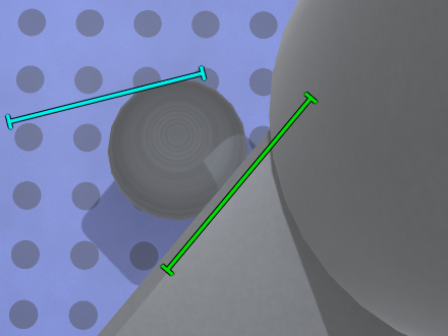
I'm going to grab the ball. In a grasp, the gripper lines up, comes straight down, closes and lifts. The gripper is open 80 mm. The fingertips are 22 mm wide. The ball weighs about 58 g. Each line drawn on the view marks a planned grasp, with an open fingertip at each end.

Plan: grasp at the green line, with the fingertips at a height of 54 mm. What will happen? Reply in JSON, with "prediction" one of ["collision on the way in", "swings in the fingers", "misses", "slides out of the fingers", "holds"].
{"prediction": "misses"}
